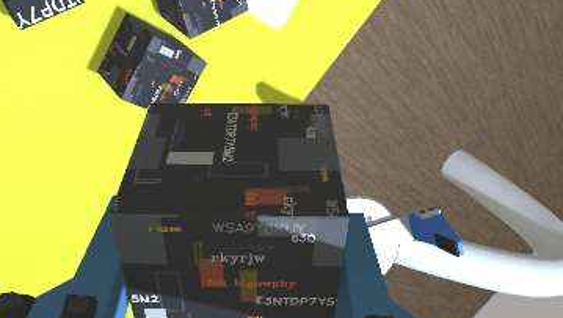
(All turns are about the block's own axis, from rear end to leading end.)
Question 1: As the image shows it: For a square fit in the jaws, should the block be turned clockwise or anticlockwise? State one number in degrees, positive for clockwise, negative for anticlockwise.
4.5

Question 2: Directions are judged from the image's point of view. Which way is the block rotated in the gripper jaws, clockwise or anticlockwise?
anticlockwise

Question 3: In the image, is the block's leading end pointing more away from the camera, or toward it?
away
